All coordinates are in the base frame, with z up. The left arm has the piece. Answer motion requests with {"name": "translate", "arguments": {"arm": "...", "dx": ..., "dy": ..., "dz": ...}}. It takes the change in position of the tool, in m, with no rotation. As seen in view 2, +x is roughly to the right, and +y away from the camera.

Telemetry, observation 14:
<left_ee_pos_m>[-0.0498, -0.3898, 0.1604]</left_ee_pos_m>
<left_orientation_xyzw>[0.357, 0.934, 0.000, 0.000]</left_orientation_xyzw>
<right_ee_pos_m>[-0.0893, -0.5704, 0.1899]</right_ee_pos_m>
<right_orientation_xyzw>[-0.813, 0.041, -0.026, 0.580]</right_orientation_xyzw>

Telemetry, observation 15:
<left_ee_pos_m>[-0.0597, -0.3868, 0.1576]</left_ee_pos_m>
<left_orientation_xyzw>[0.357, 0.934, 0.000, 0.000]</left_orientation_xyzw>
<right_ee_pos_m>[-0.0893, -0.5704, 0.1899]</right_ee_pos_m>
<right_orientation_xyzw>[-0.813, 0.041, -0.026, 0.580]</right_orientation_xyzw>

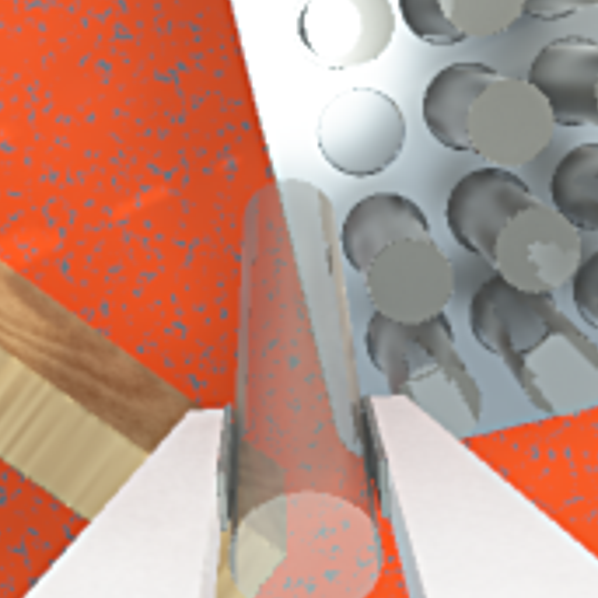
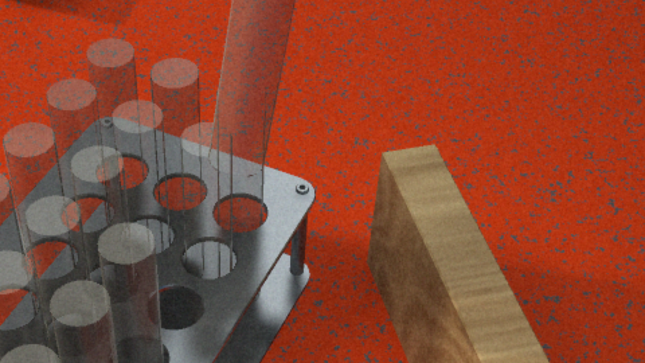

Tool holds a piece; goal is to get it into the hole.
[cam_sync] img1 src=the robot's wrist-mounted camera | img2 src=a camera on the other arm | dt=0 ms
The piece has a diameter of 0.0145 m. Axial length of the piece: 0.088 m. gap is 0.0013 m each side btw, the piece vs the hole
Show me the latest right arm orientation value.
[-0.813, 0.041, -0.026, 0.580]
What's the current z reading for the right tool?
0.1899
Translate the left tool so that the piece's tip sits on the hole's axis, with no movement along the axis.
{"name": "translate", "arguments": {"arm": "left", "dx": -0.0174, "dy": 0.0043, "dz": 0.0000}}
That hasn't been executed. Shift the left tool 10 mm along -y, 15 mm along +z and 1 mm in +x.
{"name": "translate", "arguments": {"arm": "left", "dx": 0.0010, "dy": -0.0100, "dz": 0.0150}}
